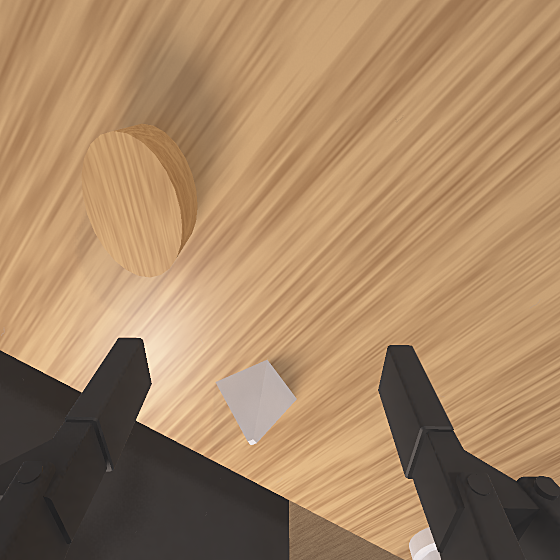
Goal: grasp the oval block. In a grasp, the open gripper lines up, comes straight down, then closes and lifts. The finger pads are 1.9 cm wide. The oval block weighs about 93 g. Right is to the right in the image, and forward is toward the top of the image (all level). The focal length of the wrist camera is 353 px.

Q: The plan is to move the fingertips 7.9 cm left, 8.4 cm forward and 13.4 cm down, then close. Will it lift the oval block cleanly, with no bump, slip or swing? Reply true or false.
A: false
